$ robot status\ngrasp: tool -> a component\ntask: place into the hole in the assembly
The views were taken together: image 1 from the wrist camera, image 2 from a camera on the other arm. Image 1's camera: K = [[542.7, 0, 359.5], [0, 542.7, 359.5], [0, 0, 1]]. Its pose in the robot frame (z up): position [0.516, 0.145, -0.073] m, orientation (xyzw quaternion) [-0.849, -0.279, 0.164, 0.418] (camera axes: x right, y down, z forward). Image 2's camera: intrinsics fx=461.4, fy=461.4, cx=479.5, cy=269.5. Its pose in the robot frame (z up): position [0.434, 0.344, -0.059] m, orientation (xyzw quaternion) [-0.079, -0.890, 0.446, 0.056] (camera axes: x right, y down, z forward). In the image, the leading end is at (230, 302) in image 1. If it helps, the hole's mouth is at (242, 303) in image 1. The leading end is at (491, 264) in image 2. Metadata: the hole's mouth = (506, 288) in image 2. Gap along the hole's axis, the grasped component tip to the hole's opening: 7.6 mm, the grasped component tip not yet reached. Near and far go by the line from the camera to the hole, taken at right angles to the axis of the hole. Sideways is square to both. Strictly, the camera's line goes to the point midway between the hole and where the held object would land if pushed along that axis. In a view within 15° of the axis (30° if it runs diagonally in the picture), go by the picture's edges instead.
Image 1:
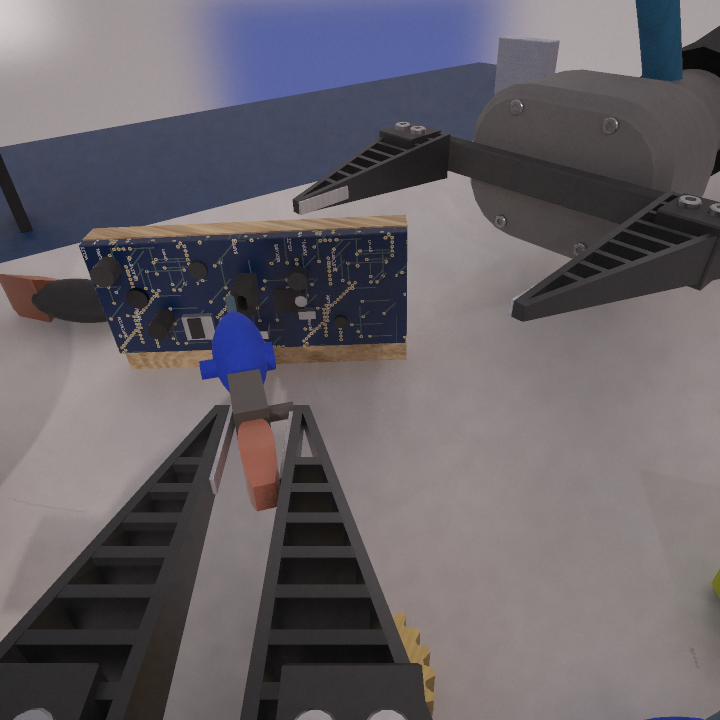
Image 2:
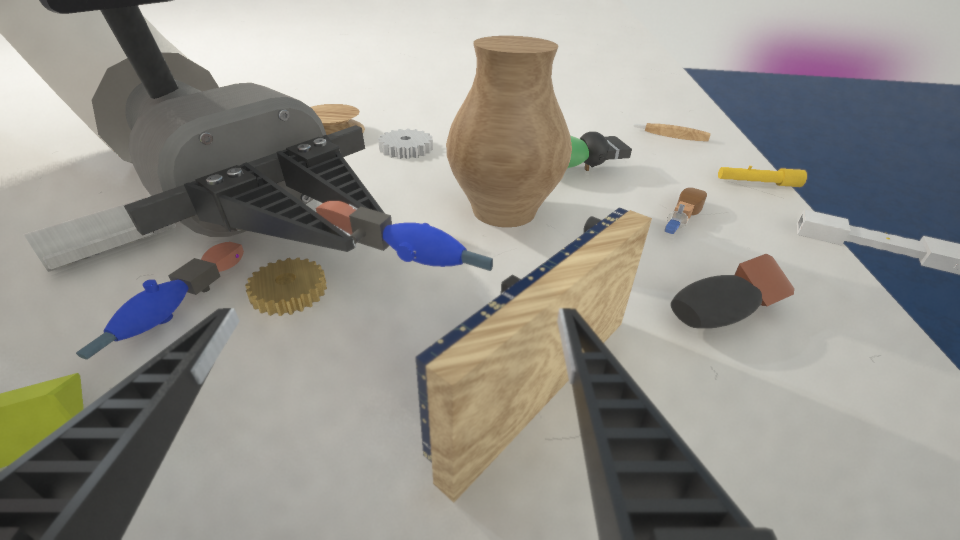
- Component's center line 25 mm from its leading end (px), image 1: (239, 351)
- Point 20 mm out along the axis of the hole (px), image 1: (229, 342)
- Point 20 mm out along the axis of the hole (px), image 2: (461, 263)
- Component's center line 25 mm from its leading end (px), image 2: (426, 245)
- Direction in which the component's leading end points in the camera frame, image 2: [0.90, 0.28, -0.33]
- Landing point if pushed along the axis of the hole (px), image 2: (509, 274)
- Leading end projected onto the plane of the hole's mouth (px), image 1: (235, 289)
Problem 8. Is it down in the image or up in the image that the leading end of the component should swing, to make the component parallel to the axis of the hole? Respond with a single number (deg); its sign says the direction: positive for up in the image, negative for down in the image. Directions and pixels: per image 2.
-11
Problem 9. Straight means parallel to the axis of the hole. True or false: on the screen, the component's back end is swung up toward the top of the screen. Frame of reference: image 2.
False
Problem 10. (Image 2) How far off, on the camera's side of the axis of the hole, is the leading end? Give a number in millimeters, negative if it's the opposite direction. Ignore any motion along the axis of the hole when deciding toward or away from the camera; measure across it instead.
2.6
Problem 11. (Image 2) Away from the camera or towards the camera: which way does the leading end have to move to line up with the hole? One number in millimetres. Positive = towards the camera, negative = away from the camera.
-2.6
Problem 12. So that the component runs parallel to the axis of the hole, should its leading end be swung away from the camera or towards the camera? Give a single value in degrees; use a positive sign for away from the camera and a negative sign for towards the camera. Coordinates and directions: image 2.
-12
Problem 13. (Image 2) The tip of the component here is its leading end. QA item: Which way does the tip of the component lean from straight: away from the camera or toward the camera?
The tip leans 12° away from the camera.
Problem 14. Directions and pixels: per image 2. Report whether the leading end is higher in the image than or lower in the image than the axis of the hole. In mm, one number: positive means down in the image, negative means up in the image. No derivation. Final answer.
-4.4
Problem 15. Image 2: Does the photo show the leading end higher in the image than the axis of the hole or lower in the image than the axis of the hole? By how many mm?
4.4 mm higher
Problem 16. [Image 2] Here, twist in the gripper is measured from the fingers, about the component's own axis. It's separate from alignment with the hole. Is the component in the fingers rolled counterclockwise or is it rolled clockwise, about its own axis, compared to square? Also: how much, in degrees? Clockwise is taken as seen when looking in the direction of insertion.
0°
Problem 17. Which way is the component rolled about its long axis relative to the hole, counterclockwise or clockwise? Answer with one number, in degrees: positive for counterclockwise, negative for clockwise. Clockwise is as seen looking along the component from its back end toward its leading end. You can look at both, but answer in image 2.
-3
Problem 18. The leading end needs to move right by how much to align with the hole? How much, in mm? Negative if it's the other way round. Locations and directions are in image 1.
3.3
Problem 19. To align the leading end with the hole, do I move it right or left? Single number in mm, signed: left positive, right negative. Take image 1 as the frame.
-3.3
